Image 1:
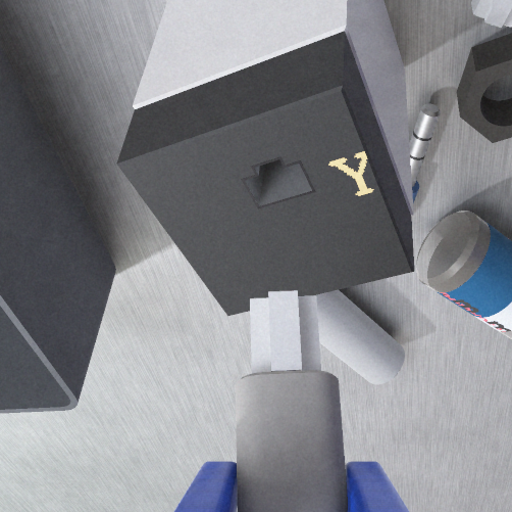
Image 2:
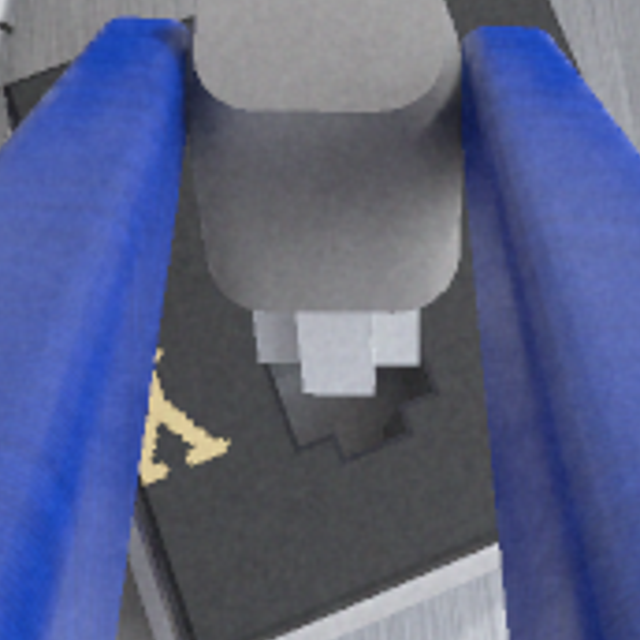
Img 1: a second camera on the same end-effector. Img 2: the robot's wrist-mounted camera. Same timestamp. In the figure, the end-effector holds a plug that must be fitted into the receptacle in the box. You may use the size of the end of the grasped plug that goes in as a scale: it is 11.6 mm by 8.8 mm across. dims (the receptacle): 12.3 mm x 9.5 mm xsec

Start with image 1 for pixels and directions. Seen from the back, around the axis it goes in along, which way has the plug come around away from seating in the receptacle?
Clockwise
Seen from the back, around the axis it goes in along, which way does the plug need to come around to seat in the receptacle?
Counterclockwise
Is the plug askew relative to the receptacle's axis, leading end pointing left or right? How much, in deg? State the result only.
Left, 7°
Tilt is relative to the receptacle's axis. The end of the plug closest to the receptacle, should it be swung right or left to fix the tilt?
It should be swung right.
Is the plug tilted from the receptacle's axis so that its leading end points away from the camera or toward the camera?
Toward
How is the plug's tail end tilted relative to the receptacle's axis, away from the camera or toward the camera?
Away
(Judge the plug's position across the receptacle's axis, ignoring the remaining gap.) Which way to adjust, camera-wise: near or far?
Far.
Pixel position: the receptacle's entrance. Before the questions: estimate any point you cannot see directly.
[278, 185]
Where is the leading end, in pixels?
[283, 305]
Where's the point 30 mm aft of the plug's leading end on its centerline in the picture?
[291, 470]
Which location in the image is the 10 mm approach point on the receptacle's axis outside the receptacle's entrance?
[274, 218]
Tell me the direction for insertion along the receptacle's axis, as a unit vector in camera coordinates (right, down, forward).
[0.06, -0.81, 0.58]
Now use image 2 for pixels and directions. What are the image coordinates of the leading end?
[340, 321]
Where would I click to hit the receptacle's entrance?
[350, 376]
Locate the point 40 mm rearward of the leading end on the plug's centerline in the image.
[320, 49]
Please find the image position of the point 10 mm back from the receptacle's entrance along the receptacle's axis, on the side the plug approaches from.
[359, 358]
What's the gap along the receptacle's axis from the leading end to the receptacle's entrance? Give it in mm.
33.8 mm
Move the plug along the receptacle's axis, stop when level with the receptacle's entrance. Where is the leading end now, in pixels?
[311, 387]
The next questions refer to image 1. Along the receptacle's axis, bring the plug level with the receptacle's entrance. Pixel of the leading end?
[294, 182]
